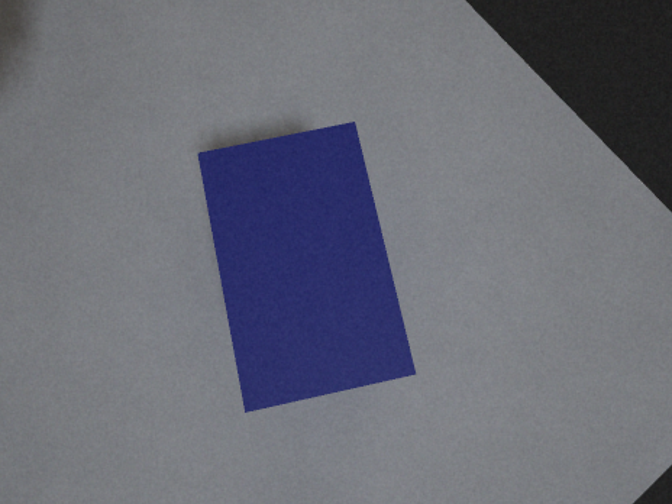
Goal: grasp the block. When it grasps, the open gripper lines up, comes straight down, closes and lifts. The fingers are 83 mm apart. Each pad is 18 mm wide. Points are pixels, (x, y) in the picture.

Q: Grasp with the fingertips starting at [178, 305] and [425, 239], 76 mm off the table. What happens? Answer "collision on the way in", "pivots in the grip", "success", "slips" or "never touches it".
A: success
